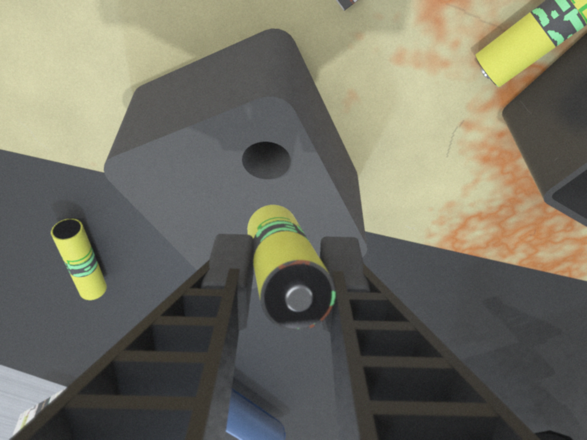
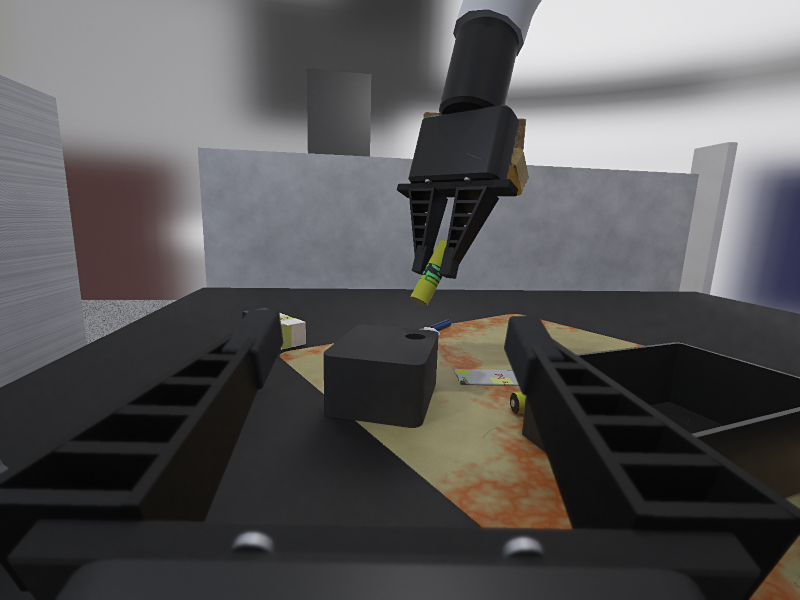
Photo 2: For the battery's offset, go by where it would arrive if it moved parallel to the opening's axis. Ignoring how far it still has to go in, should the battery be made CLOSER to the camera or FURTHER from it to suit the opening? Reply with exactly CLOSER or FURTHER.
FURTHER

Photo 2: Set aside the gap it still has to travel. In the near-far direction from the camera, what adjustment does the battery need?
Move it farther from the camera.

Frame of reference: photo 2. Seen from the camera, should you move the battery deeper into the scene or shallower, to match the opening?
Deeper

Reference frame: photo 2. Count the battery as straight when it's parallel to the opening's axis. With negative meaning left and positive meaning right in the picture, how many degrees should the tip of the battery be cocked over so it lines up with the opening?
25°

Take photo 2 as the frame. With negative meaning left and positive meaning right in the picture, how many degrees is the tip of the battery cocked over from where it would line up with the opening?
-25°

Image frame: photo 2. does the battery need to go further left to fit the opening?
yes

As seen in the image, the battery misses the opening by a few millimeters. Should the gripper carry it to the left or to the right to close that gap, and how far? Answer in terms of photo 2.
To the left, 1.5 mm

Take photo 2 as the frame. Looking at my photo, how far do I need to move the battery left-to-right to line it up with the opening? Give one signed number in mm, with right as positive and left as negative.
-1.5 mm

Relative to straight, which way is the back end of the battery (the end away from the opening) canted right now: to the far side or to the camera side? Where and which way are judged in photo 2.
Far side

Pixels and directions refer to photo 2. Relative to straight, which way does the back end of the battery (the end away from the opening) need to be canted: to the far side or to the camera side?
Camera side
